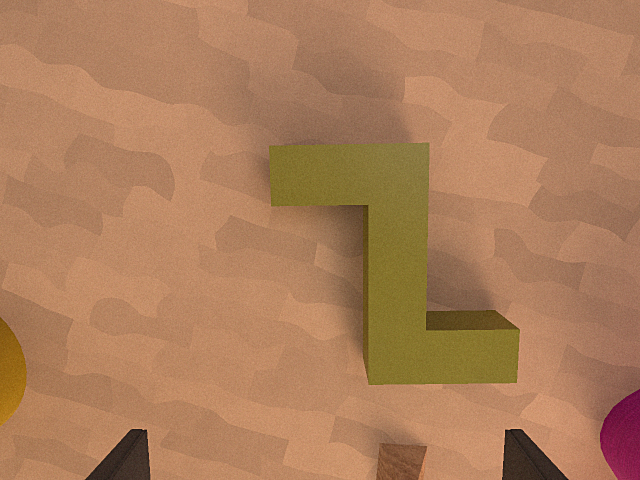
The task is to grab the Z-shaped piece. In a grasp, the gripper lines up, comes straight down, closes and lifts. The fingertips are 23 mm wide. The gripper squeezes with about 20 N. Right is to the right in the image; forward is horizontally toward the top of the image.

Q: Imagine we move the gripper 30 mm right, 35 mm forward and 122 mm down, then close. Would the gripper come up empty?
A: No.

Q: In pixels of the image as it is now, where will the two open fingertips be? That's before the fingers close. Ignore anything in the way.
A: (290, 259) and (469, 259)

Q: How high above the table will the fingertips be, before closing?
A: 3 mm
